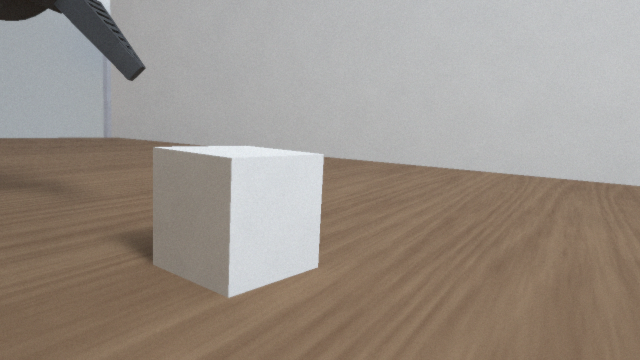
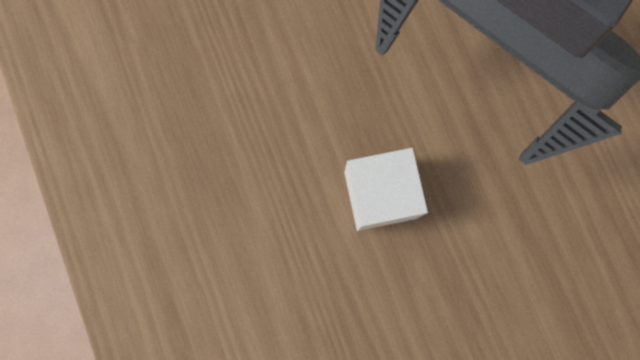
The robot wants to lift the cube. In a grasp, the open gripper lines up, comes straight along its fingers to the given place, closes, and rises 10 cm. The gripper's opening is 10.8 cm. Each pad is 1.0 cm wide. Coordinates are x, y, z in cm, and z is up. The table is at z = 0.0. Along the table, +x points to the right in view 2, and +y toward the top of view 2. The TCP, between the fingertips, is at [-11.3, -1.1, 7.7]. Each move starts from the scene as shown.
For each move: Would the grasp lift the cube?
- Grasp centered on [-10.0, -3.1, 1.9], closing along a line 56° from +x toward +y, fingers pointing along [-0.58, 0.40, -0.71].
No.
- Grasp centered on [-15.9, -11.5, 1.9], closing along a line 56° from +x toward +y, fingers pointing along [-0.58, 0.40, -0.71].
No.
